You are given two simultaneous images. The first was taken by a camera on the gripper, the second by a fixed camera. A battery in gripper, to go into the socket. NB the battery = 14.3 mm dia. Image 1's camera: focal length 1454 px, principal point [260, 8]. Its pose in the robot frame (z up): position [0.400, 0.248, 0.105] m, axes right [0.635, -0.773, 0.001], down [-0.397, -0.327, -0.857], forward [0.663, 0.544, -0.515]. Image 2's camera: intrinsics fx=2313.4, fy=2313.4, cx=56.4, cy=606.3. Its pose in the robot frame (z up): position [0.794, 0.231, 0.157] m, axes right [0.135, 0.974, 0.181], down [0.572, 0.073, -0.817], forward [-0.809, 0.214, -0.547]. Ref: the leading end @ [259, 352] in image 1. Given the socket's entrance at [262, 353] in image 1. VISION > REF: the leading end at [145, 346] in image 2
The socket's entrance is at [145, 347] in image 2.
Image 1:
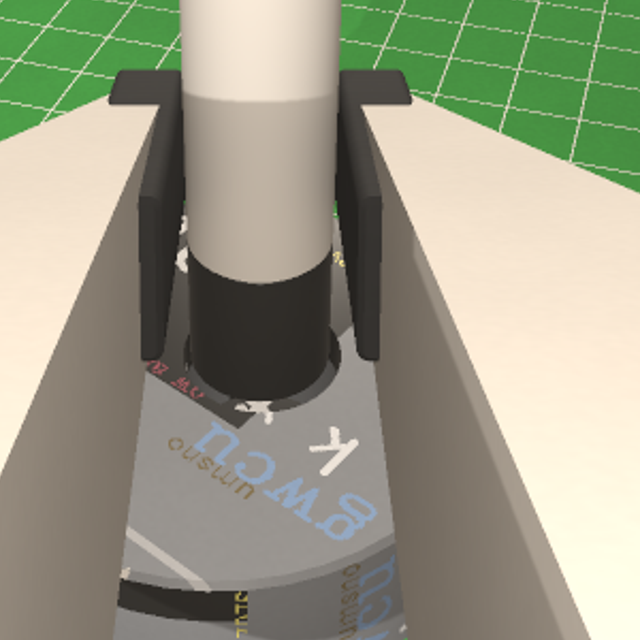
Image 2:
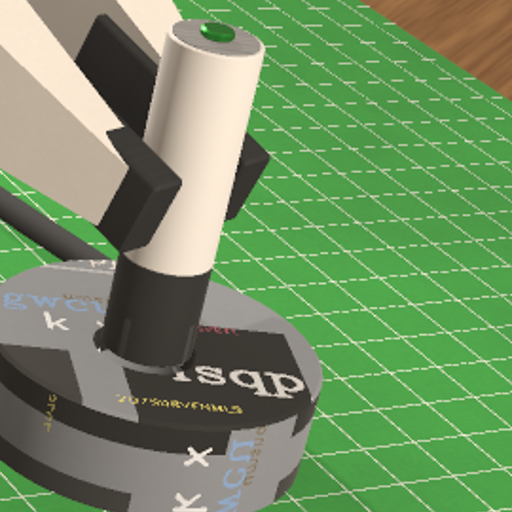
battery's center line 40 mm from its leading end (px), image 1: [260, 21]
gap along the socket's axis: 0 mm
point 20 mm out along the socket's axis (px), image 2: [172, 229]
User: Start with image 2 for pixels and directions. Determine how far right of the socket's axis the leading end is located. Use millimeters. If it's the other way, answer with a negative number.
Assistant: 0
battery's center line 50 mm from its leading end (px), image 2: [216, 36]
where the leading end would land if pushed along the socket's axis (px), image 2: [145, 347]
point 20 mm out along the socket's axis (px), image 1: [262, 199]
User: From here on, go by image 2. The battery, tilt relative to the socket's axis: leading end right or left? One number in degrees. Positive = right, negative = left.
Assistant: 0
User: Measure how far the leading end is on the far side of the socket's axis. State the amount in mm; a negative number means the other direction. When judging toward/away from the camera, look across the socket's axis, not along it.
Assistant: 0
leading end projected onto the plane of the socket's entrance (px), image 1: [259, 353]
